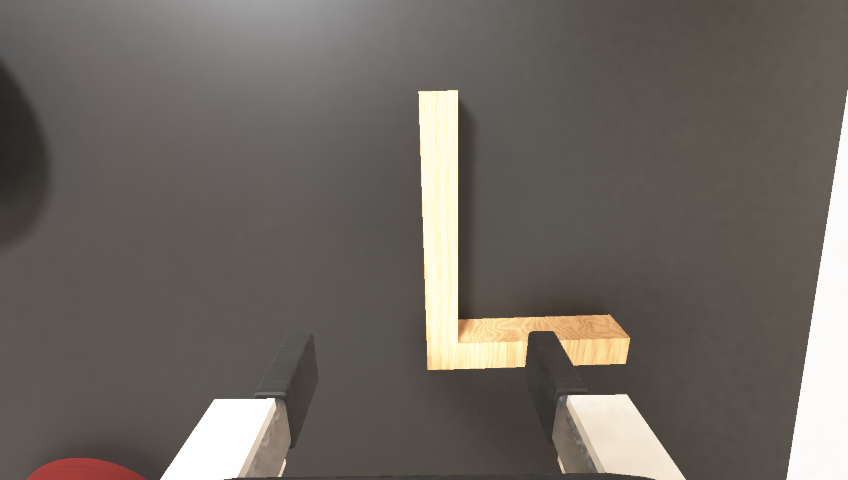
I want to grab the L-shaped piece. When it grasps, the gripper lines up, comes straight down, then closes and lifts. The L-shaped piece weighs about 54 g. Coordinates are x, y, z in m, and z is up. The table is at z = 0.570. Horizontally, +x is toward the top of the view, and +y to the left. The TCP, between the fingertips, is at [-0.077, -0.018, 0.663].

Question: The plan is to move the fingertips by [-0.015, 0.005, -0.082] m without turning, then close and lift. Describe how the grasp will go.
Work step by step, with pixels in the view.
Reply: Open fingertips: [348, 283] and [474, 282]
Their height above the table: 0.011 m
Way in: clear.
The fingers overlap it by 0.013 m from their tips.
Width at the pads: 0.015 m
Once gripped, the pads press on it head-on.
Weight: about 54 g
Center of mass: [480, 282], 0.021 m horizontally from the middle of where it's gripped
The pads can hold that.
Answer: It's held firmly, and lifts cleanly.

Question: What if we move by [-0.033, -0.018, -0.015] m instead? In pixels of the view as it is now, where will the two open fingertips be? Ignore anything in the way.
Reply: [381, 403] and [553, 401]

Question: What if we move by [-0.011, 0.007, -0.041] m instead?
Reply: [326, 317] and [482, 316]

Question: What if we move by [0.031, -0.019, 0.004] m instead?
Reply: [369, 275] and [605, 273]

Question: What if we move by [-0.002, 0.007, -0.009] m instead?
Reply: [302, 346] and [497, 344]

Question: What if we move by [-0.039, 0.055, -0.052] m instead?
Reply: [236, 357] and [376, 356]

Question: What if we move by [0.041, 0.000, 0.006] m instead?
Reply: [295, 244] and [545, 242]
